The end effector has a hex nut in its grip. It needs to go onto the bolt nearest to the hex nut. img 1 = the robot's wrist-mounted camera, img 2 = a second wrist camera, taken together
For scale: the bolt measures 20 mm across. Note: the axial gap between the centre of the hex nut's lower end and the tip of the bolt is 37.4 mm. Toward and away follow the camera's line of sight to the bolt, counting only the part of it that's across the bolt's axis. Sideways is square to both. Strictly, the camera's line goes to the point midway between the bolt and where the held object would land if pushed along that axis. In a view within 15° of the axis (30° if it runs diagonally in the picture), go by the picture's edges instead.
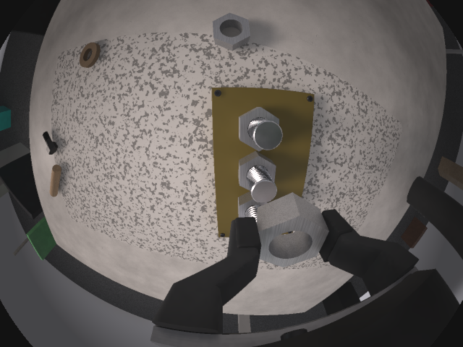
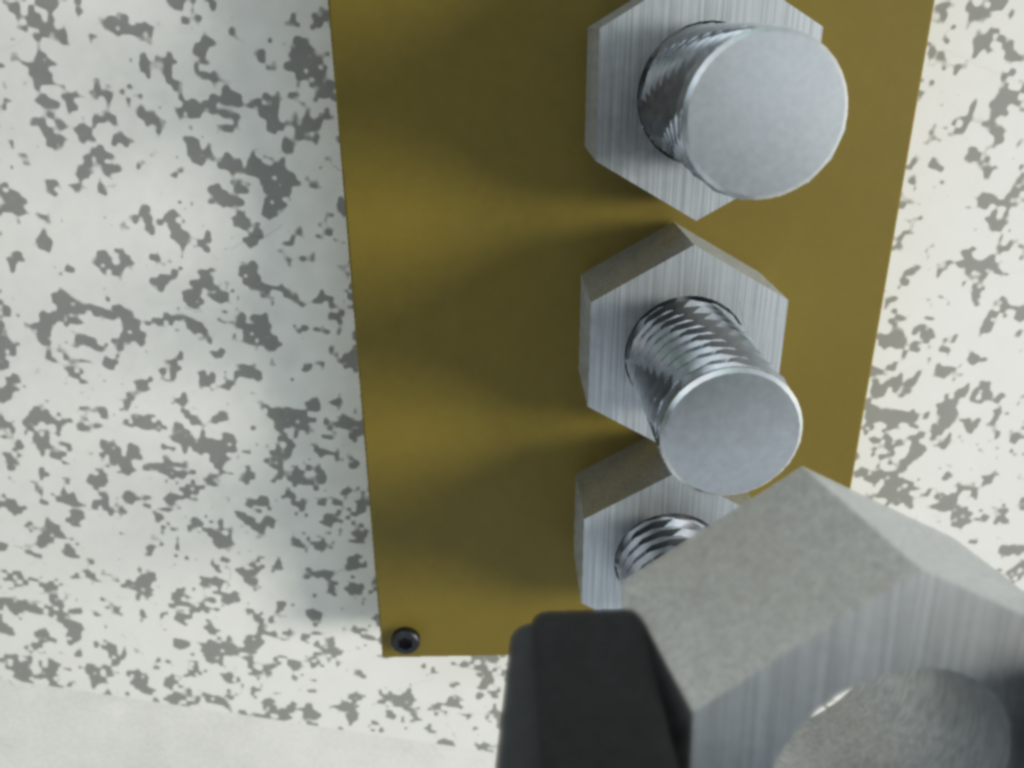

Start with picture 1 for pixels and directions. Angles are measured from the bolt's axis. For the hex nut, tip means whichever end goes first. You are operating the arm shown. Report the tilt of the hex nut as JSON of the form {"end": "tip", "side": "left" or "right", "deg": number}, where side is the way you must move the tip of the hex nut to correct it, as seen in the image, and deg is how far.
{"end": "tip", "side": "left", "deg": 9}
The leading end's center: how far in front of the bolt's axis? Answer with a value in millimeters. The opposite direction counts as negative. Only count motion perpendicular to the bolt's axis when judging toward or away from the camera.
1
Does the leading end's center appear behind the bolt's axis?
No
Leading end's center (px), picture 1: [286, 221]
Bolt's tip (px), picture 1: [264, 192]
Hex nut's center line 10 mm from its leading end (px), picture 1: [288, 235]
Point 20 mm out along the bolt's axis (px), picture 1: [270, 208]
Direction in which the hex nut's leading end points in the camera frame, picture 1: [0.13, -0.44, 0.89]
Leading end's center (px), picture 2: [784, 642]
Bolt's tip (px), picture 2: [732, 435]
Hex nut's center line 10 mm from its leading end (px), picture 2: [840, 715]
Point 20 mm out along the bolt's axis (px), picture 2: [778, 515]
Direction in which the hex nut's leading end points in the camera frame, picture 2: [-0.17, -0.33, 0.93]
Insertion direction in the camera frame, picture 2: [-0.02, -0.39, 0.92]
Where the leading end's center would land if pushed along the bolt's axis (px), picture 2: [697, 455]
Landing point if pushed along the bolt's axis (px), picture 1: [270, 188]
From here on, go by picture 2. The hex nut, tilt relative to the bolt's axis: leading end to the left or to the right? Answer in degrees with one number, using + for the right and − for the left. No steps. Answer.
-9
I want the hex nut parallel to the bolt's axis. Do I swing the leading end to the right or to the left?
Right
